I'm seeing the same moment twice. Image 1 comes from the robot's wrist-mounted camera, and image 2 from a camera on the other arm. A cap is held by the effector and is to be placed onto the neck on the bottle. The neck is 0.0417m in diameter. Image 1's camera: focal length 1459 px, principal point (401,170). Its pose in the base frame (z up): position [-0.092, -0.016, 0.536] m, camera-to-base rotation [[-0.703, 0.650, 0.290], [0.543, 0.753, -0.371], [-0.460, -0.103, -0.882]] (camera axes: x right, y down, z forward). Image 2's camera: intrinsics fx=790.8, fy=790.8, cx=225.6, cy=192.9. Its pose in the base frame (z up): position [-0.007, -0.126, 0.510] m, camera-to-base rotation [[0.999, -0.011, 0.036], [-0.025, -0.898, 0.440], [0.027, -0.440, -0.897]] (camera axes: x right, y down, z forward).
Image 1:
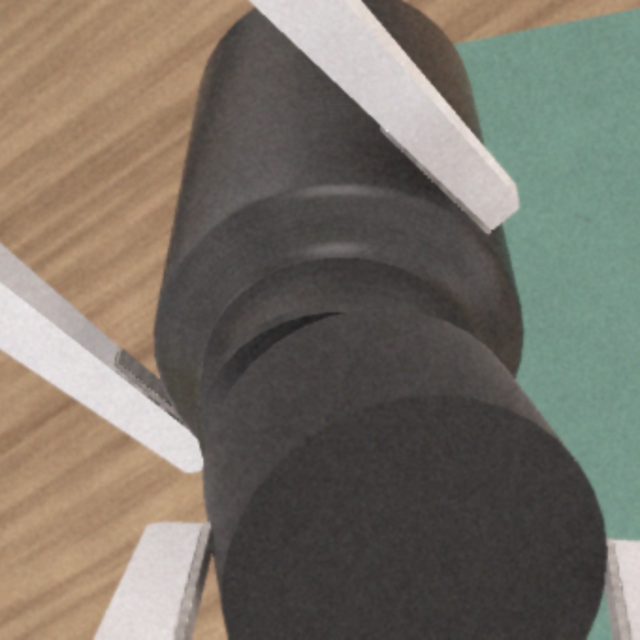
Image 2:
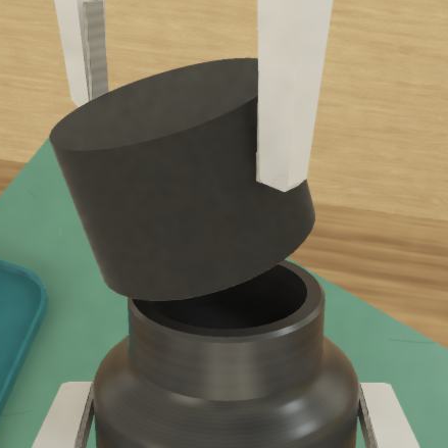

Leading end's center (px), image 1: (371,467)
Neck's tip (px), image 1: (341,429)
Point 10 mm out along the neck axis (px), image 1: (342,474)
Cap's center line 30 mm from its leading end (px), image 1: (417,575)
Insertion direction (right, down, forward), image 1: [-0.05, -0.45, 0.89]
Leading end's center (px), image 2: (207,239)
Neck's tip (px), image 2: (226,288)
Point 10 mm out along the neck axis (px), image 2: (226,245)
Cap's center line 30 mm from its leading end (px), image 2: (165,105)
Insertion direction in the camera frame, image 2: [0.00, 0.94, 0.34]
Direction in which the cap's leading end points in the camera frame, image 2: [0.27, 0.88, 0.38]
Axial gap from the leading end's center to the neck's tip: 11 mm
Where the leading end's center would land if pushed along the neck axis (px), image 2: (208,285)
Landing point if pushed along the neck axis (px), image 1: (369,420)
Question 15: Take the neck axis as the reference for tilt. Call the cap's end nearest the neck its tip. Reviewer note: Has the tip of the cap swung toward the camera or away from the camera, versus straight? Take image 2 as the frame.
The tip has swung 3° away from the camera.
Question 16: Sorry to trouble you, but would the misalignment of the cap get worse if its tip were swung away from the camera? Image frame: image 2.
Yes
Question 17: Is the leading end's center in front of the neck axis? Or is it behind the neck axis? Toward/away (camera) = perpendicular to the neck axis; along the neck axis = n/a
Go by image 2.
Behind
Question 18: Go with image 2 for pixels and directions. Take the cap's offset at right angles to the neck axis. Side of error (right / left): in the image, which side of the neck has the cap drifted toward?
Left
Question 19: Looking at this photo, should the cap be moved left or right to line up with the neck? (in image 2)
It should be moved right.
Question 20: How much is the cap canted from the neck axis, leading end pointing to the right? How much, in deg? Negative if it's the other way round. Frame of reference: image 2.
16
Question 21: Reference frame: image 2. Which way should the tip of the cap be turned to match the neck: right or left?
Left
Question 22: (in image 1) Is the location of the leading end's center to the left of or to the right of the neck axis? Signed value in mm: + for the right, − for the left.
4
